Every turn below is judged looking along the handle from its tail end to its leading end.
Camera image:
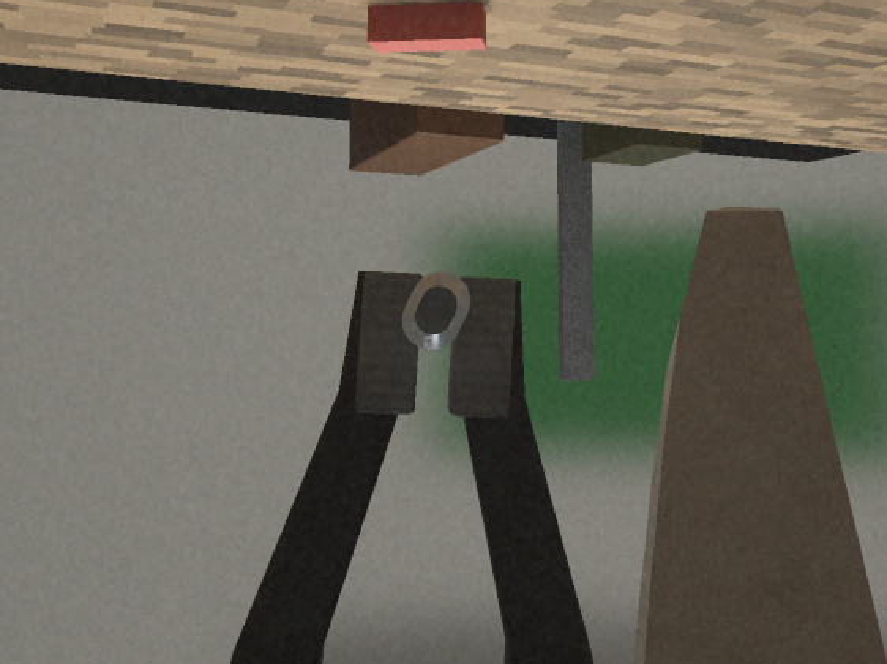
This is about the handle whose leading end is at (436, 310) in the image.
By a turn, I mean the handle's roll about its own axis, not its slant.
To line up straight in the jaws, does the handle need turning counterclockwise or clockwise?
clockwise
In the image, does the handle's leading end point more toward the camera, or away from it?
toward
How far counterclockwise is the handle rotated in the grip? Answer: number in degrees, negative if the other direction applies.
22.4
